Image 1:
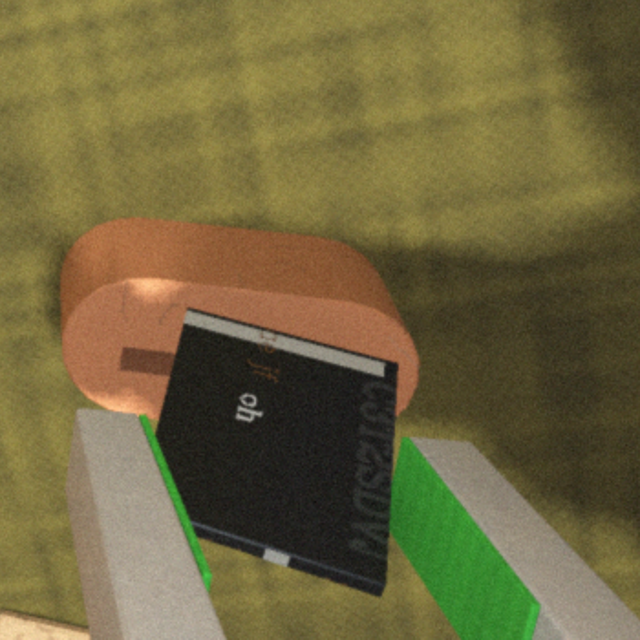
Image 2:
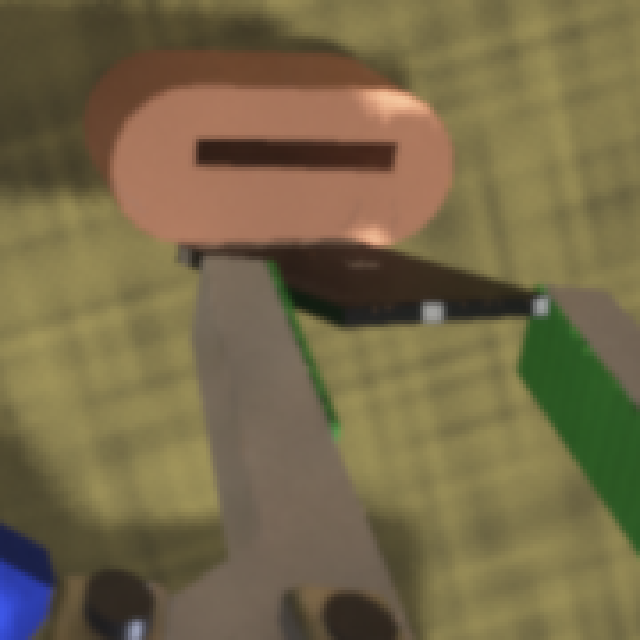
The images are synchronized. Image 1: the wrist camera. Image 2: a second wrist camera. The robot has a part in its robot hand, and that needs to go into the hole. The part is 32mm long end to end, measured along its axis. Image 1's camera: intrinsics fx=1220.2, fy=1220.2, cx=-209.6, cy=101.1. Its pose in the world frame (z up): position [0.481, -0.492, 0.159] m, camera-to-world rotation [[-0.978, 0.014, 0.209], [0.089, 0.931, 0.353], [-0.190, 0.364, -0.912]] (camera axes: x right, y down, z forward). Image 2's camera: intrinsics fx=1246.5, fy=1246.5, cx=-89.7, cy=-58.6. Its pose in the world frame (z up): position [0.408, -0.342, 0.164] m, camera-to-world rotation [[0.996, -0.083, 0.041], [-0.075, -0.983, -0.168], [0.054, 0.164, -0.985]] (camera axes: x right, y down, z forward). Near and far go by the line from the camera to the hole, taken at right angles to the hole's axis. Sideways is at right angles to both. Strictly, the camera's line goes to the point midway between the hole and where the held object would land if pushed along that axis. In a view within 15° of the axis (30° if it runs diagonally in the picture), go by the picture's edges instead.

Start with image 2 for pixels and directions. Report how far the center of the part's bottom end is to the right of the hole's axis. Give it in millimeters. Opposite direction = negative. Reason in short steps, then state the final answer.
Leading end at (264, 249), hole at (296, 154)
Gap along the axis ≈ 6.4 mm
Pushed straight in, it lands at (247, 228)
Its miss has a component of 44.7 px left
Scale that way ≈ 7.82 px/mm
Offset = 44.7 / 7.82 = 5.7 mm
=> -5.7
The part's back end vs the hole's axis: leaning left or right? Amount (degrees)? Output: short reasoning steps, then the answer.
Leading end at (264, 249)
30 mm back along its center line: (436, 307)
If it were straight, that would be at (367, 375)
The difference has a component of 71.1 px right
At about 10.0 px/mm, that's 71.1 / 10.0 = 7.1 mm
Its back end leans asin(7.1 / 30) = 14° that way, so its leading end points left
=> right, 14 deg
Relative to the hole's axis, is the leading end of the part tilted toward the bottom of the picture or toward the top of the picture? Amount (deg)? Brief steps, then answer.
Leading end at (264, 249)
30 mm back along its center line: (436, 307)
If it were straight, that would be at (367, 375)
The difference has a component of 58.9 px toward the top of the picture
At about 9.57 px/mm, that's 58.9 / 9.57 = 6.2 mm
Its back end leans asin(6.2 / 30) = 12° that way, so its leading end points toward the bottom of the picture
=> down, 12 deg
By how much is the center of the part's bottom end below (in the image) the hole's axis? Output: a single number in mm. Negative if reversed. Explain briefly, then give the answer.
Leading end at (264, 249), hole at (296, 154)
Gap along the axis ≈ 6.4 mm
Pushed straight in, it lands at (247, 228)
Its miss has a component of 73.4 px toward the bottom of the picture
Scale that way ≈ 7.6 px/mm
Offset = 73.4 / 7.6 = 9.7 mm
=> 9.7
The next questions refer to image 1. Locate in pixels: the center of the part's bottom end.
(288, 339)
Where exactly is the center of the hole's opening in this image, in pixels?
(222, 372)
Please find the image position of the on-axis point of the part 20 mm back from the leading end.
(269, 462)
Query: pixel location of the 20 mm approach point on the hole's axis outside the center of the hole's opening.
(245, 471)
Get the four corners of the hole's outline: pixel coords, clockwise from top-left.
(123, 347), (329, 374), (323, 397), (119, 371)
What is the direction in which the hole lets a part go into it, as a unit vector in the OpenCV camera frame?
[0.19, -0.36, 0.91]
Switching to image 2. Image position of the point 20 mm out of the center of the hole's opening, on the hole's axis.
(361, 215)
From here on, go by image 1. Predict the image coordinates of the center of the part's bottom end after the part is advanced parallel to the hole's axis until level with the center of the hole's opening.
(279, 311)
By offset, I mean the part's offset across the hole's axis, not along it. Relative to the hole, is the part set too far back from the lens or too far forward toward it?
Too far forward toward the lens, 7.2 mm.
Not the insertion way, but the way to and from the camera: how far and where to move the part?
7.2 mm farther from the camera
